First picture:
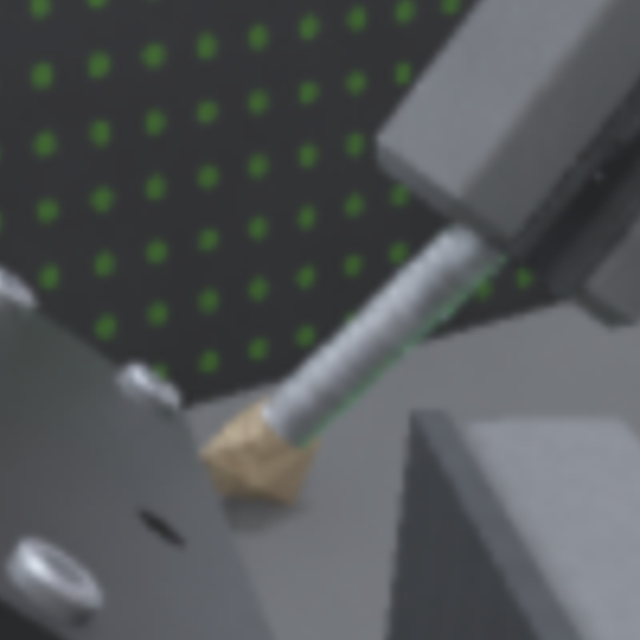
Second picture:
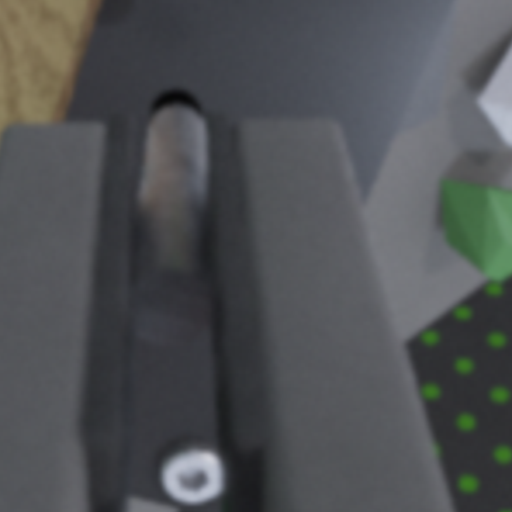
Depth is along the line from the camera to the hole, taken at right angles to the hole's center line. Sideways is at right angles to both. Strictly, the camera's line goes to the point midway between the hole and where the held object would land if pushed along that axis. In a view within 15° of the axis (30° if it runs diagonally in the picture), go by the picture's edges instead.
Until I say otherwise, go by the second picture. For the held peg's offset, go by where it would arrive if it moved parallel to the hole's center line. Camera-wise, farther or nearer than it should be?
Nearer

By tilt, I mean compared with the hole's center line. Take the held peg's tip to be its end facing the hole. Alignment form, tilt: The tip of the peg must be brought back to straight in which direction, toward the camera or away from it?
The tip must be brought back 10° toward the camera.

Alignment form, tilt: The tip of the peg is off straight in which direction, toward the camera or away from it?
The tip is off straight by 10° away from the camera.
